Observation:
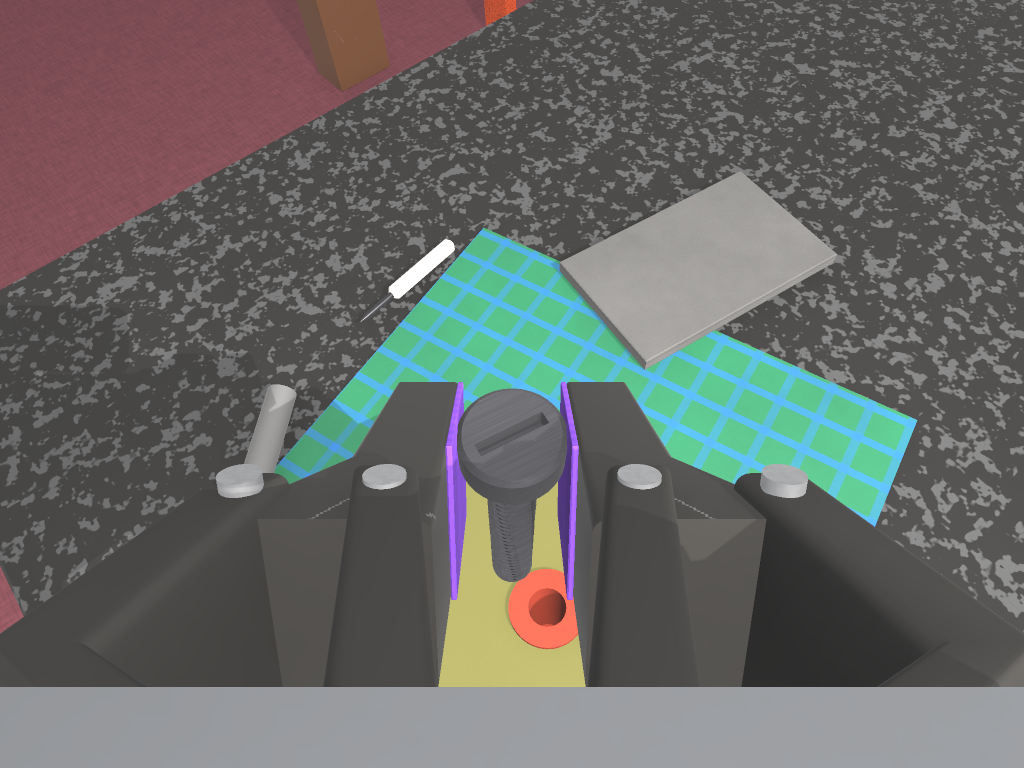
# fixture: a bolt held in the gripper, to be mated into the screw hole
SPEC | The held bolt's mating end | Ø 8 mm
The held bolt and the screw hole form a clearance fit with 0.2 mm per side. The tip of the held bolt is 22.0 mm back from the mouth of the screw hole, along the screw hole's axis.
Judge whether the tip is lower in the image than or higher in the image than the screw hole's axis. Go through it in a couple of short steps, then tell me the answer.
Tip at (512, 563), screw hole at (547, 607)
Gap along the axis ≈ 22.0 mm
Pushed straight in, it lands at (516, 593)
Its miss has a component of 13.8 px toward the top of the picture
Scale that way ≈ 4.53 px/mm
Offset = 13.8 / 4.53 = 3.0 mm
So: higher
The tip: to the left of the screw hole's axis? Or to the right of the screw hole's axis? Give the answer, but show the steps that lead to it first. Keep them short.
Tip at (512, 563), screw hole at (547, 607)
Gap along the axis ≈ 22.0 mm
Pushed straight in, it lands at (516, 593)
Its miss has a component of 30.3 px to the left
Scale that way ≈ 4.48 px/mm
Offset = 30.3 / 4.48 = 6.8 mm
So: left
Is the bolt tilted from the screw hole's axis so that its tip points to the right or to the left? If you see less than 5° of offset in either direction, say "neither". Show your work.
Tip at (512, 563)
50 mm back along its center line: (512, 448)
If it were straight, that would be at (494, 451)
The difference has a component of 17.3 px to the right
At about 7.19 px/mm, that's 17.3 / 7.19 = 2.4 mm
Its back end leans asin(2.4 / 50) = 3° that way, so its tip points to the left
So: neither
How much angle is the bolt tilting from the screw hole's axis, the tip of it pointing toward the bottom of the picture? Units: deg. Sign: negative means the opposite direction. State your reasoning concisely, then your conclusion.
Tip at (512, 563)
50 mm back along its center line: (512, 448)
If it were straight, that would be at (494, 451)
The difference has a component of 2.3 px toward the top of the picture
At about 6.47 px/mm, that's 2.3 / 6.47 = 0.4 mm
Its back end leans asin(0.4 / 50) = 0° that way
So: 0
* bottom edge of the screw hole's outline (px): (547, 626)
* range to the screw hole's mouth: 16.6 cm
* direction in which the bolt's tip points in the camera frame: [0.00, 0.53, 0.85]
